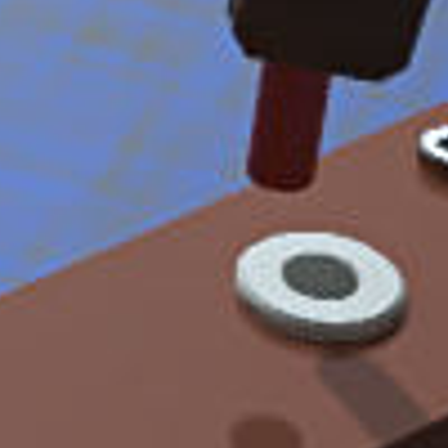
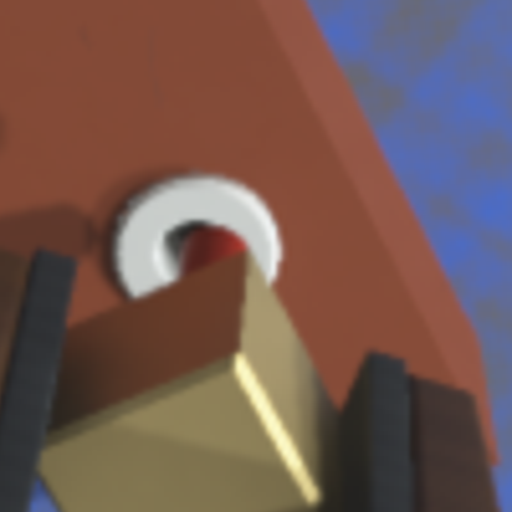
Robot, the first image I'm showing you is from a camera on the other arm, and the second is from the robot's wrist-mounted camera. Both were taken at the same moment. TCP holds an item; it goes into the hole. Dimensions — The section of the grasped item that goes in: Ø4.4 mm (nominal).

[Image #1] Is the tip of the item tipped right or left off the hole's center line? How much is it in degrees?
0.0°

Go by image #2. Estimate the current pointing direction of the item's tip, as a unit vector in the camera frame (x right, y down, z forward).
[0.00, -0.40, 0.92]

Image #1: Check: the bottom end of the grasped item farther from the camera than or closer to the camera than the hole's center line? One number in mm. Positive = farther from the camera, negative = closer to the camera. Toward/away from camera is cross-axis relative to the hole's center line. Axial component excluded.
0.1

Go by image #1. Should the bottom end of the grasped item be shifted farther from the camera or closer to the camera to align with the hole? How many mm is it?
0.1 mm closer

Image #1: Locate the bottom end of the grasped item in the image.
(279, 176)

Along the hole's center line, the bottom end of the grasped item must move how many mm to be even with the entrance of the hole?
7.0 mm

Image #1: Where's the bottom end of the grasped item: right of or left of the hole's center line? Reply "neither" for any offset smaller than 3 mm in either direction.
left

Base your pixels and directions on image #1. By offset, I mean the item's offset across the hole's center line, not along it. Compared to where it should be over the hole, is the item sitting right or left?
left

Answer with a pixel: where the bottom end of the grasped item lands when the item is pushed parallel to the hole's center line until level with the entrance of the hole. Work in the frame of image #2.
(218, 210)

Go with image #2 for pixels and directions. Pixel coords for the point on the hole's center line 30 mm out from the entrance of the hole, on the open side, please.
(176, 490)

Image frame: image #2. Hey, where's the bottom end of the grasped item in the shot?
(215, 256)

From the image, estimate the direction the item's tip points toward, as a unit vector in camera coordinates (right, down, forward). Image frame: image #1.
[-0.06, 0.79, 0.60]

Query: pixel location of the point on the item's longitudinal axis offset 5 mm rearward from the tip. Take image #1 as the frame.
(290, 110)

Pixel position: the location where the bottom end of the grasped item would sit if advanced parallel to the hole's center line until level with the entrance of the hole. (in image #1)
(265, 267)

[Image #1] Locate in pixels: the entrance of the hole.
(321, 276)

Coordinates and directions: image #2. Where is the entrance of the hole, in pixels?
(195, 256)

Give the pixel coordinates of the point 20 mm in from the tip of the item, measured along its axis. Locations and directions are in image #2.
(196, 406)

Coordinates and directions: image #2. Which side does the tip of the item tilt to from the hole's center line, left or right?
right
